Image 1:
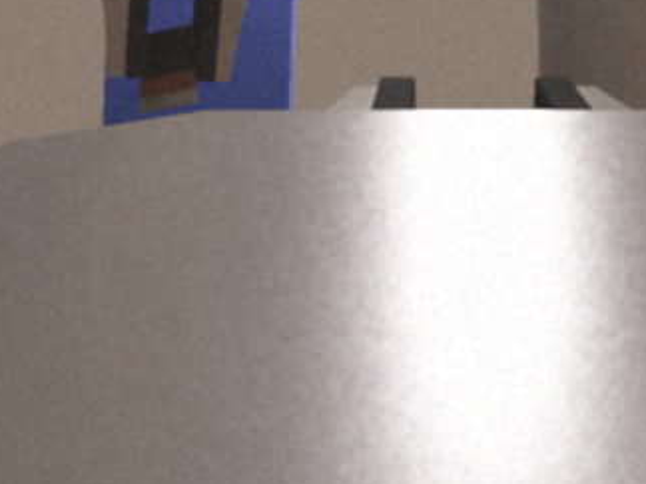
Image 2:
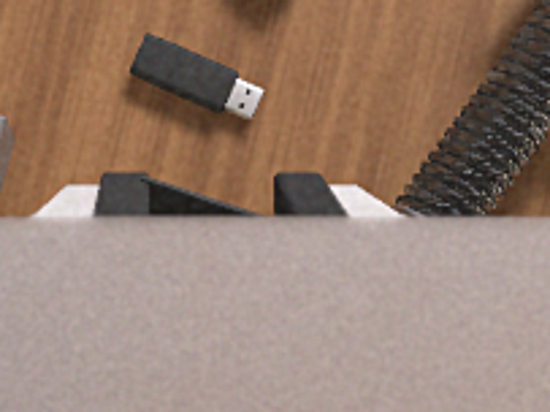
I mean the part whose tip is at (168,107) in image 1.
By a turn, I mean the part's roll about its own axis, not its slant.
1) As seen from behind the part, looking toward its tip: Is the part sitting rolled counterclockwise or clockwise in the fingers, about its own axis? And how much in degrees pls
Clockwise, 24 degrees
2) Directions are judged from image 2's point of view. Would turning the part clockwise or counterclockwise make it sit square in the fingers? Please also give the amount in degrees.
Counterclockwise, 24 degrees
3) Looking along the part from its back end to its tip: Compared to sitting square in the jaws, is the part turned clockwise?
Yes
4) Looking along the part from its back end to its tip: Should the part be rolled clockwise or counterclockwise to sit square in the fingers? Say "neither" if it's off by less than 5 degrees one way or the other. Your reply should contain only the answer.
Counterclockwise
